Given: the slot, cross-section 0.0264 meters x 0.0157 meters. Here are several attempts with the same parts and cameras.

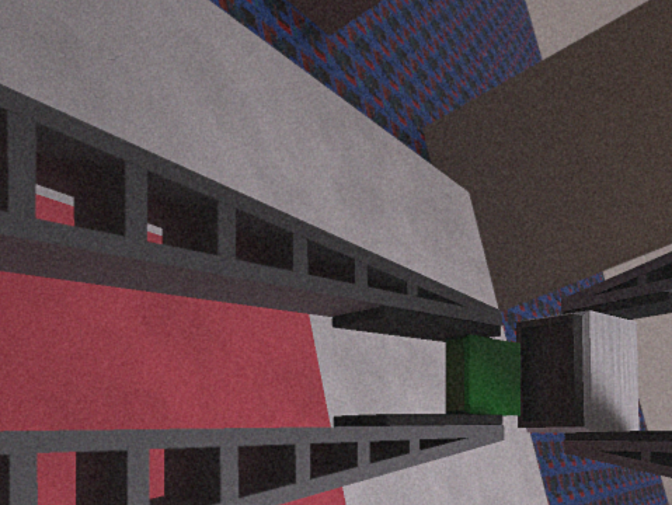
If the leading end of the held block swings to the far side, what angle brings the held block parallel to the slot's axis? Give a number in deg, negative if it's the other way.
0
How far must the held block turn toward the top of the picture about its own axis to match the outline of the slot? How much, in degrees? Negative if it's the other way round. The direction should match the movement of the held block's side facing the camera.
0
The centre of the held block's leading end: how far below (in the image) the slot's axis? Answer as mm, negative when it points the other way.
+3
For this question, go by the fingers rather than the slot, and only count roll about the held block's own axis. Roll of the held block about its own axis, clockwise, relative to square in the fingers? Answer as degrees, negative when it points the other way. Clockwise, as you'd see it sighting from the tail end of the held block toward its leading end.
0
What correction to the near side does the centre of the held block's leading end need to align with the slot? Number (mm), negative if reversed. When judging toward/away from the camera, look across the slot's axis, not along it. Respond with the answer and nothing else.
+1
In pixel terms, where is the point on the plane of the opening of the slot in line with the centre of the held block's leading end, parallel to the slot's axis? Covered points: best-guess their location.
(540, 382)

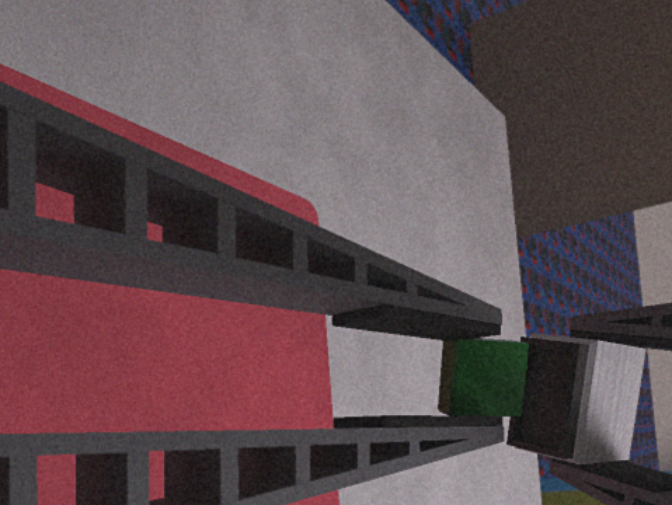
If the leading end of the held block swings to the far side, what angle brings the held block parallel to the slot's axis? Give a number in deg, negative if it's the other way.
+17
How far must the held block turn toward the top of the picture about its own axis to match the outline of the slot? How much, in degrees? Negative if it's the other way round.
+1
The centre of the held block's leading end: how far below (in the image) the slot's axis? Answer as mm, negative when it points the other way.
-4
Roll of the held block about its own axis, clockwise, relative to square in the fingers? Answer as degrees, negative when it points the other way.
+12
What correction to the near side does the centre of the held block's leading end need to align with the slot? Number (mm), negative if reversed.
+1
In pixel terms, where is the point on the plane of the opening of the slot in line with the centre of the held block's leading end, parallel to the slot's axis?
(539, 379)

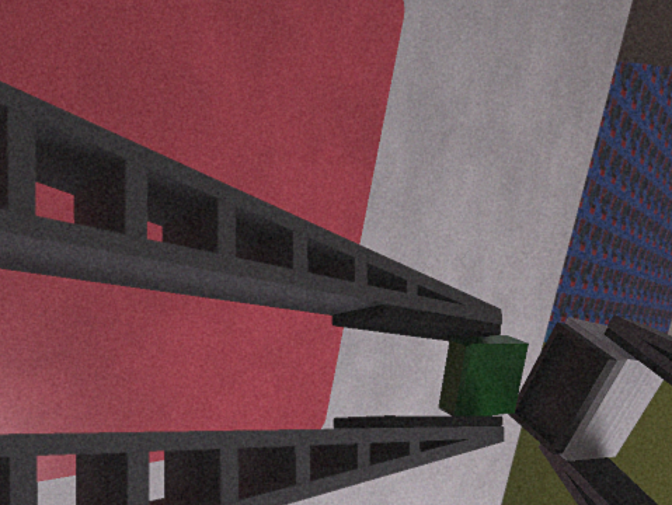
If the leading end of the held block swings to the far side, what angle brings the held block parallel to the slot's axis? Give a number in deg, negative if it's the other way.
+5
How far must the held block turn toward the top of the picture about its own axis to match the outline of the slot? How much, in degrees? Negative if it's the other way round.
-15
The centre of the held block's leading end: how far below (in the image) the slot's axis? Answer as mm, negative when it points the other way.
-3
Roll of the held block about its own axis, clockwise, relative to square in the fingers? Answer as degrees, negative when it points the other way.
+22
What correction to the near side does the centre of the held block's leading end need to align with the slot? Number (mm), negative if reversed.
+5
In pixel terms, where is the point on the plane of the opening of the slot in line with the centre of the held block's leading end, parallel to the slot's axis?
(541, 376)

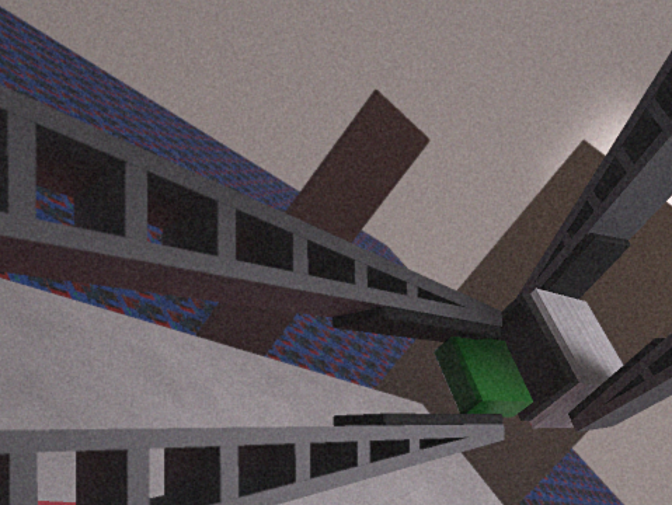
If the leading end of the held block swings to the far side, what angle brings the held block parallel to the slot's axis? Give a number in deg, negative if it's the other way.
0
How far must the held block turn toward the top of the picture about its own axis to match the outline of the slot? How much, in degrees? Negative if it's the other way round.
+2
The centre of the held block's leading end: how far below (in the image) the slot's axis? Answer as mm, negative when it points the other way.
+6
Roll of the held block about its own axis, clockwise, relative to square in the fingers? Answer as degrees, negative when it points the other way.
-29
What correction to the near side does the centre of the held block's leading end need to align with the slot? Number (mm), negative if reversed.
-6
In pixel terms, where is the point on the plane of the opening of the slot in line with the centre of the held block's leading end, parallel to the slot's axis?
(534, 380)

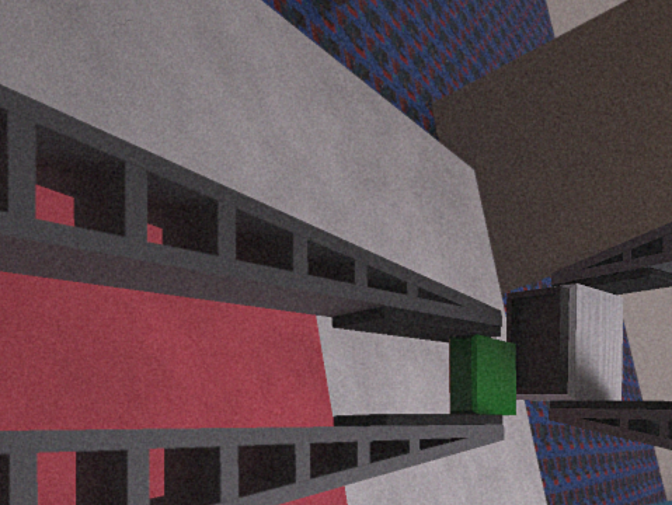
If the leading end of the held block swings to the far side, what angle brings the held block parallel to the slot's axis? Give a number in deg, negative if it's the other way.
-10
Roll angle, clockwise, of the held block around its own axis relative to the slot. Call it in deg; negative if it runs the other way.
-2
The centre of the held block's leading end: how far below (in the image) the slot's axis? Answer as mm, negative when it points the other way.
+11
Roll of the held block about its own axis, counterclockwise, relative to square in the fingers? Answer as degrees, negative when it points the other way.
0
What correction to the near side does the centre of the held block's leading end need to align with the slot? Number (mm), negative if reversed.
-6
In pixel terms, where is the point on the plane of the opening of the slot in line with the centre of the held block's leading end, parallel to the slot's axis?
(544, 383)

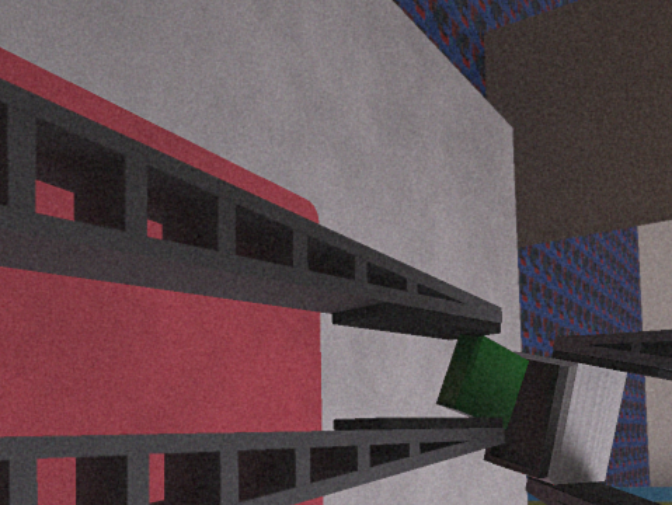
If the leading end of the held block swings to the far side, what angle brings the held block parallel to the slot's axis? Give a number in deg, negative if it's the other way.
-1
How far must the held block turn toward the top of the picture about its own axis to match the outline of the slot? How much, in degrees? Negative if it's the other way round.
0
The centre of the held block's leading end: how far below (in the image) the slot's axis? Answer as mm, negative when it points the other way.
-5
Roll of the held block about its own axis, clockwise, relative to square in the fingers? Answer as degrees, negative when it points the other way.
+14
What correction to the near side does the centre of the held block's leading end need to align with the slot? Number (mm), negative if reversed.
0
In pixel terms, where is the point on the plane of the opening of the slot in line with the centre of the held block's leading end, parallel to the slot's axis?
(523, 394)
